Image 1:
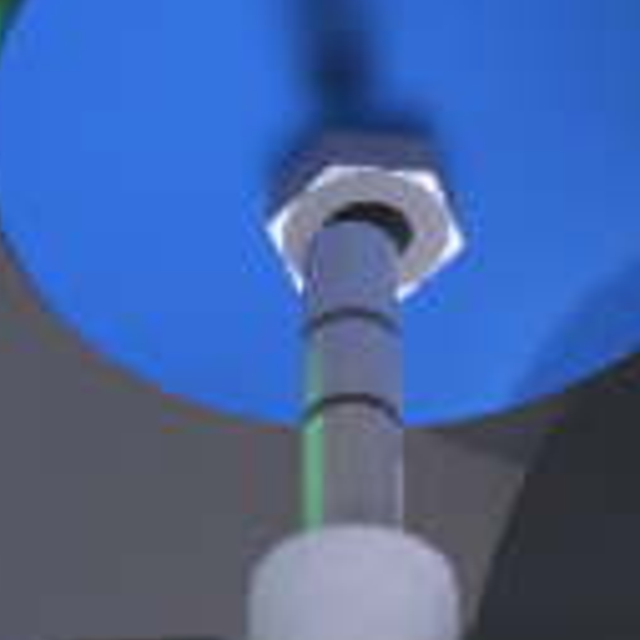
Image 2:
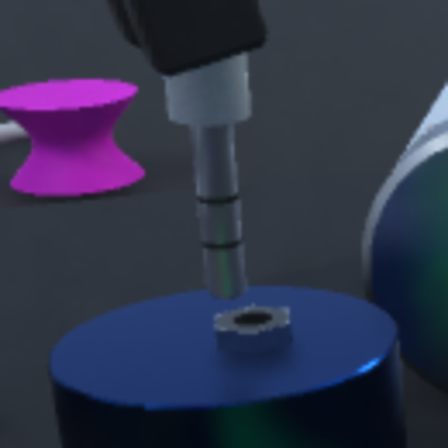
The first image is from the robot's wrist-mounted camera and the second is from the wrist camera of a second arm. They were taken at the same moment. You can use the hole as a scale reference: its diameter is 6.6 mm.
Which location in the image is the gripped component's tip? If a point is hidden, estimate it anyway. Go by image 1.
[350, 246]
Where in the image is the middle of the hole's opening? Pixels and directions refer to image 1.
[365, 235]
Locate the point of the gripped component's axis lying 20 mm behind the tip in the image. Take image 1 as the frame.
[351, 467]
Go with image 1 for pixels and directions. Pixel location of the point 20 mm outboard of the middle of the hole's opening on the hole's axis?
[380, 443]
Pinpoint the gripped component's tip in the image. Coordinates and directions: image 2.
[227, 295]
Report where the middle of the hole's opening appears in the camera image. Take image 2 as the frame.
[252, 319]
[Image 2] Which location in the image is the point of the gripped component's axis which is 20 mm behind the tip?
[215, 177]
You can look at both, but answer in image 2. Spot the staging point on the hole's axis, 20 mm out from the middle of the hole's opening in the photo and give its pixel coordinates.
[238, 202]
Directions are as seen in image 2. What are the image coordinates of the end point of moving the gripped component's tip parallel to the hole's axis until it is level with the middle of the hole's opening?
[230, 325]
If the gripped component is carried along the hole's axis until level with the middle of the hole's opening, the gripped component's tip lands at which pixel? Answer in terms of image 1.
[346, 195]
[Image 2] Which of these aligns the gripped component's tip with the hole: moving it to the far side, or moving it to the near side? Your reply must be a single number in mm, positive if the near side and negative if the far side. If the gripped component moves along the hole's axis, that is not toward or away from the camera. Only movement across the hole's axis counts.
-2
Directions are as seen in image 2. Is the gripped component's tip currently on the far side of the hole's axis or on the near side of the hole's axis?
near side
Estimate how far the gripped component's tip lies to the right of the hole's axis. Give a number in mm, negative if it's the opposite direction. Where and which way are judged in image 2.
-4
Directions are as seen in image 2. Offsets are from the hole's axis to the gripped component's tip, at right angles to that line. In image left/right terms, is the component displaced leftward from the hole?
Yes
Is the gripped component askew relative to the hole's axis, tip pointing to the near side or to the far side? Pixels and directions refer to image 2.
far side
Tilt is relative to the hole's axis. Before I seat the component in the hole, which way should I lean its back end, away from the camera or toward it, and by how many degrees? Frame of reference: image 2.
Away from the camera, by 2 degrees.
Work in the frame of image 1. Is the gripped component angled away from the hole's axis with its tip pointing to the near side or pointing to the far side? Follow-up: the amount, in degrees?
1 deg to the near side
